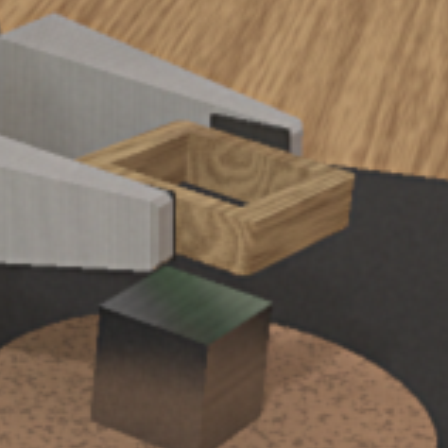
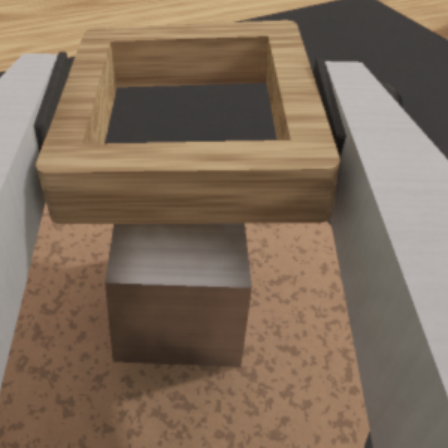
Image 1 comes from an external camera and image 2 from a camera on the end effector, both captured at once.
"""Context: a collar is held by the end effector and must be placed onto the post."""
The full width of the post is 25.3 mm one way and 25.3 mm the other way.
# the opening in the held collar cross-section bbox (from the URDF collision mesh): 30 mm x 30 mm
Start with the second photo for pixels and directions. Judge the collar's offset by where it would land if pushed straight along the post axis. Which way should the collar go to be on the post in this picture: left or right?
left
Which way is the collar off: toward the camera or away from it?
Away from the camera, 4.1 mm.
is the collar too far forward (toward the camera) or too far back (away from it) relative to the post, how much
too far back, 4.1 mm
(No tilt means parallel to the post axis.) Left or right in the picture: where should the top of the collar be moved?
Right
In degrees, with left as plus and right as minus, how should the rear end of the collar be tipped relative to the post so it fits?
-4°
